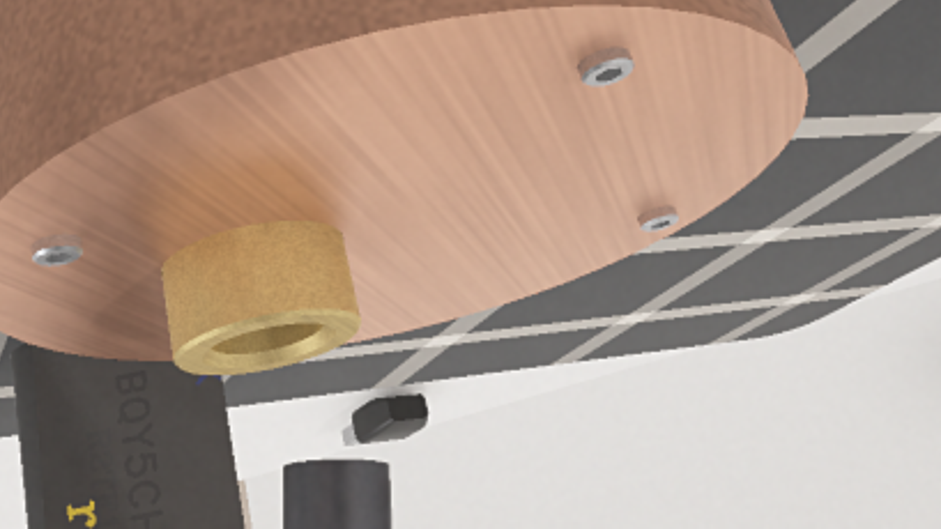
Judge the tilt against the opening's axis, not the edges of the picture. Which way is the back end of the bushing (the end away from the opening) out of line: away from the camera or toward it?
Away from the camera
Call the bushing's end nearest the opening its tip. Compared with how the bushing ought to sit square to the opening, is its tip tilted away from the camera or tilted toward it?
Toward it
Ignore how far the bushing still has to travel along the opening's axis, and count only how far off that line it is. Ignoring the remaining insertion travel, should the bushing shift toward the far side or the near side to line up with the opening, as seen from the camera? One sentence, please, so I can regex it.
It should shift toward the far side.
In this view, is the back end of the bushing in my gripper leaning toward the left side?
Yes
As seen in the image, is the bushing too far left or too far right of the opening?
Too far right
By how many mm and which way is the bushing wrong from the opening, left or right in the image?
4 mm right
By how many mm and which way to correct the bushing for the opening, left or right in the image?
4 mm left
